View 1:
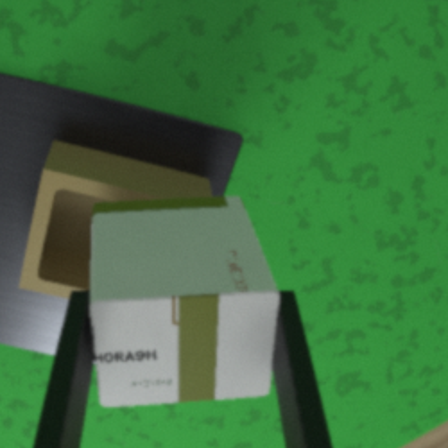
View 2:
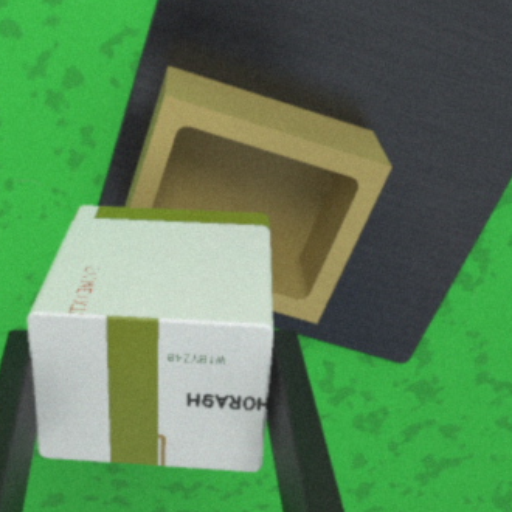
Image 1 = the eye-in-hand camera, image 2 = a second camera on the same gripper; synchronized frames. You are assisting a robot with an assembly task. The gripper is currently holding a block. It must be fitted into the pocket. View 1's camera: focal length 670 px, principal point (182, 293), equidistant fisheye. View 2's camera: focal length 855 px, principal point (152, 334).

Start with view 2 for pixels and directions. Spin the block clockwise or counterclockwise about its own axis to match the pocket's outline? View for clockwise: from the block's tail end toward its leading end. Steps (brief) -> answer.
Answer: Across its leading end, its midline runs from (81, 269) to (262, 278)
Matched to the pocket, that would run from (84, 246) to (257, 301)
So it's rolled about 17° counterclockwise
Answer: clockwise
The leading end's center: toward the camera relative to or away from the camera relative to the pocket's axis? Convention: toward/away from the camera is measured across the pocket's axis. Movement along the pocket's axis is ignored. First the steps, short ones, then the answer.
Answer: View 2: leading end at (171, 274), pocket at (246, 217)
View 1: leading end at (168, 247), pocket at (112, 250)
Let g be the gap along the axis, d the offset away from view 2's camera, and s the offset to the right in view 2
s ≈ -19.5 mm
In view 2 it looks 11.7 mm out along the axis: 0.41 g + 0.91 d + 0.1 s = 11.7
In view 1 it looks -2.6 mm out along the axis: 0.5 g - 0.85 d + 0.16 s = -2.6
Solving: g = 15.0 mm, d = 8.2 mm
Answer: away
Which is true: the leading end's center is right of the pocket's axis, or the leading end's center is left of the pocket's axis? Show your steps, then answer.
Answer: Leading end at (171, 274), pocket at (246, 217)
Gap along the axis ≈ 15.0 mm
Pushed straight in, it lands at (173, 247)
Its miss has a component of 74.0 px left
Scale that way ≈ 3.8 px/mm
Offset = 74.0 / 3.8 = 19.5 mm
Answer: left
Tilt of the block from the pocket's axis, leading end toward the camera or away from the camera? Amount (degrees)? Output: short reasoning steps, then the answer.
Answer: If it were straight, the block would be seen about 28° from end-on
It's seen about 27° from end-on
Its tail end leans 28 - 27 = 1° toward the camera, so its leading end points away from the camera
Answer: away, 1°
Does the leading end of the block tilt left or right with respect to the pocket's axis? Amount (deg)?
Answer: right, 3°
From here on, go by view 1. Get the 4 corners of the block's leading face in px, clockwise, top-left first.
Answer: (93, 203), (240, 196), (235, 287), (100, 295)
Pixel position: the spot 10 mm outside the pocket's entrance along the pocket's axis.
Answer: (111, 265)
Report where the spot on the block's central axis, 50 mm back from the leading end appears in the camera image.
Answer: (184, 343)
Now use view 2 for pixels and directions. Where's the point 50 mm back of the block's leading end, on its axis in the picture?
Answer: (150, 385)
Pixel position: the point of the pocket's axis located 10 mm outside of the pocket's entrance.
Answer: (248, 234)
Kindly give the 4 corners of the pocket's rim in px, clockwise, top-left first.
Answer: (179, 123), (362, 180), (306, 302), (137, 252)
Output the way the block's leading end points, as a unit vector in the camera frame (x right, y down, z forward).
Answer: [0.10, -0.51, 0.85]
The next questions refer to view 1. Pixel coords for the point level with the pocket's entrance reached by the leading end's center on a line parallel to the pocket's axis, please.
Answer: (166, 225)
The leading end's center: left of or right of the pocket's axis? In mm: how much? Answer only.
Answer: right, 18.5 mm
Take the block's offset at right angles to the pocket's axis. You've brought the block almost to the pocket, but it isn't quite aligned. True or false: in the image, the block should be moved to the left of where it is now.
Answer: True
